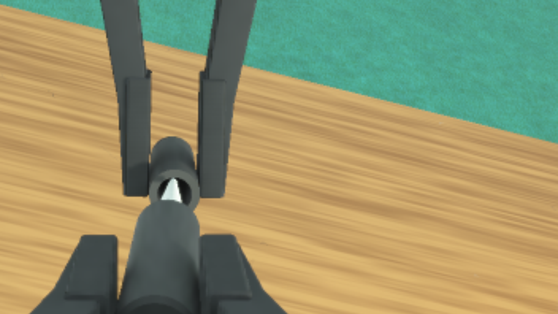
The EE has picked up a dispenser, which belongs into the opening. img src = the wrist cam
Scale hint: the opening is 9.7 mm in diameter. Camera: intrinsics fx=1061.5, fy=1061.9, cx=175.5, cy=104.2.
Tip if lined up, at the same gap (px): (174, 196)
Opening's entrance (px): (174, 194)
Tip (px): (173, 181)
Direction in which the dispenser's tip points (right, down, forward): [0.02, -0.14, 0.99]
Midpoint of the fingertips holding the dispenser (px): (158, 294)
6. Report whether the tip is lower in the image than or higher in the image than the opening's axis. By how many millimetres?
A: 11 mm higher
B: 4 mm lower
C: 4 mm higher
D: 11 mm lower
C
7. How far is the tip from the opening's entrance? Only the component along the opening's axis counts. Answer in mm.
Unclear when looking along the axis: probably 0 to 10 mm. A side view would settle it.
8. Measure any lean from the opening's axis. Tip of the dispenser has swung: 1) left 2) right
2
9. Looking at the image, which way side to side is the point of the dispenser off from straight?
Right
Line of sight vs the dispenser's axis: 12°
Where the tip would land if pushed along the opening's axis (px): (173, 179)
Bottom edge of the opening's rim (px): (174, 211)
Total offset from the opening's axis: 4 mm
